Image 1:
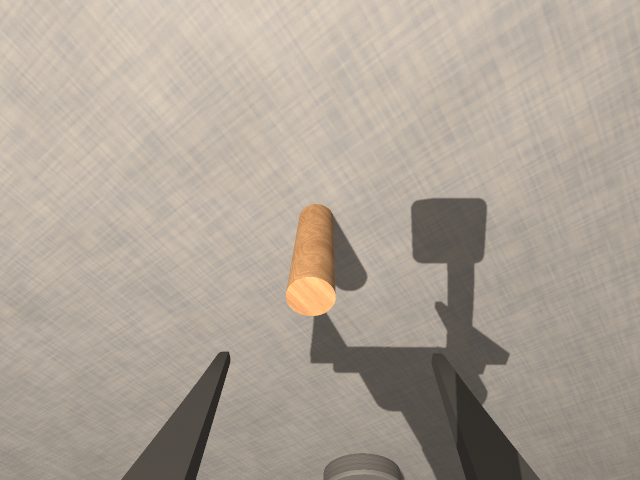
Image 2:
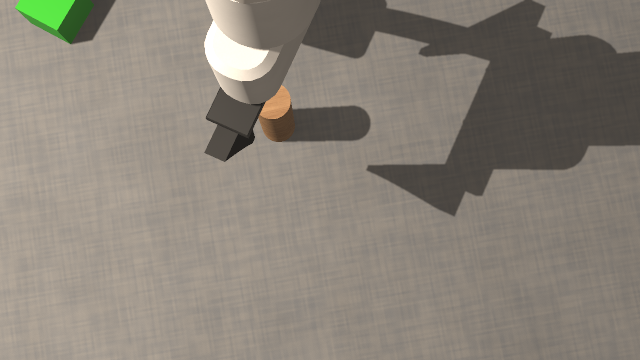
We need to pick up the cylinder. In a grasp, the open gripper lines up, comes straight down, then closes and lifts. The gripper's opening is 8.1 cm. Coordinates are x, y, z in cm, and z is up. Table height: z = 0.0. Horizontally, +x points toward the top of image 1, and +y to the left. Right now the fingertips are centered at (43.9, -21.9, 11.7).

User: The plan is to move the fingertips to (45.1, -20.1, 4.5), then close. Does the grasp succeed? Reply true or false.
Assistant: false
